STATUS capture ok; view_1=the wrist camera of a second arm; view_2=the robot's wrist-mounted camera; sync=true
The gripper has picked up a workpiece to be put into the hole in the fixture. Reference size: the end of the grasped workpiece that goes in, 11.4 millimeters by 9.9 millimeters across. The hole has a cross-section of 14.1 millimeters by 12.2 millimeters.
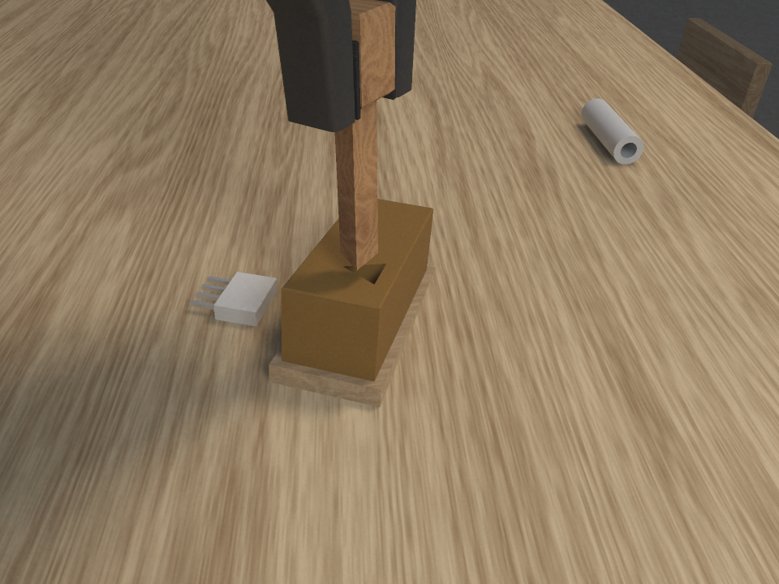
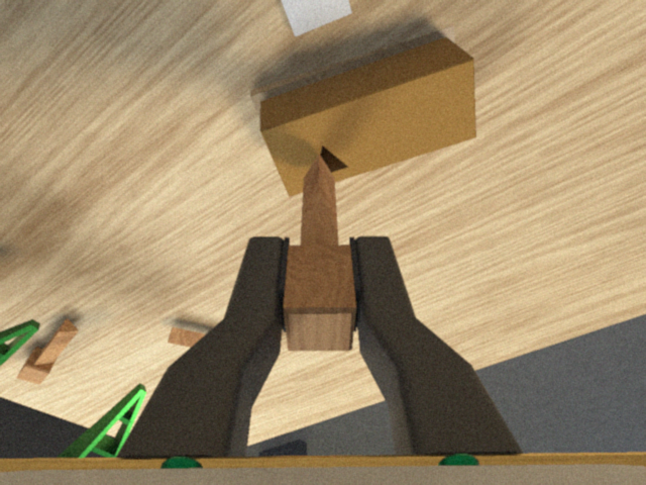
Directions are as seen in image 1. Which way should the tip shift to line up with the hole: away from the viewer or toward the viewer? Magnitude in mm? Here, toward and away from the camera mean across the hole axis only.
3 mm away
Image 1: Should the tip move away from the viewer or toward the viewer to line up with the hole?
away
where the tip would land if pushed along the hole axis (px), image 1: [357, 275]
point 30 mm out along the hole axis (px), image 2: [340, 211]
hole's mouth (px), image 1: [367, 271]
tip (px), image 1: [358, 259]
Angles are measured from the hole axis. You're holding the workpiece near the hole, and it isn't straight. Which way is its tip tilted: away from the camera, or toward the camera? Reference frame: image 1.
away
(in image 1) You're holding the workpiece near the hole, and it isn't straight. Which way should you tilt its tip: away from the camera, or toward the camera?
toward
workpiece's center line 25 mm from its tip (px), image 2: [319, 210]
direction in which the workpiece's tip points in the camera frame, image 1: [0.00, 0.81, 0.58]
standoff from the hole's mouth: 6 mm
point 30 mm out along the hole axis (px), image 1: [373, 179]
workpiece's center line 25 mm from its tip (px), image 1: [356, 183]
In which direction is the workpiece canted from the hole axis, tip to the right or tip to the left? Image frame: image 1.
right
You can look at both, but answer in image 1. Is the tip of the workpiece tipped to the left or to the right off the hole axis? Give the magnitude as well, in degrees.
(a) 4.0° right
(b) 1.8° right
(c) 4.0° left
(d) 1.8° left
a
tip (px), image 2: [319, 169]
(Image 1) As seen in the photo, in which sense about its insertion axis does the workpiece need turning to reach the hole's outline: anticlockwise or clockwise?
anticlockwise
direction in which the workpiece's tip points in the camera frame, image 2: [-0.01, -0.65, 0.76]
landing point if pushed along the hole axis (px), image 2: [317, 161]
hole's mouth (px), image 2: [328, 163]
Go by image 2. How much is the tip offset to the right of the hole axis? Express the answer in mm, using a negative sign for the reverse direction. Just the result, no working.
-4
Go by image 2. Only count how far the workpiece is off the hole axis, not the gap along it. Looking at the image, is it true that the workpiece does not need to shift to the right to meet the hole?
No
